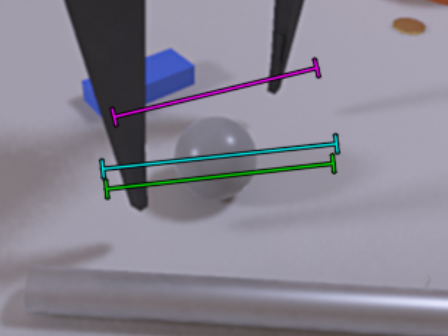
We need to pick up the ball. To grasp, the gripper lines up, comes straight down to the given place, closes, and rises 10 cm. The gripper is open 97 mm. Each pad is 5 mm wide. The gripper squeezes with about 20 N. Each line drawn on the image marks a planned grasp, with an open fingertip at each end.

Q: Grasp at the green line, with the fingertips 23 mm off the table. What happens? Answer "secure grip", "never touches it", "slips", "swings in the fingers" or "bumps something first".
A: slips
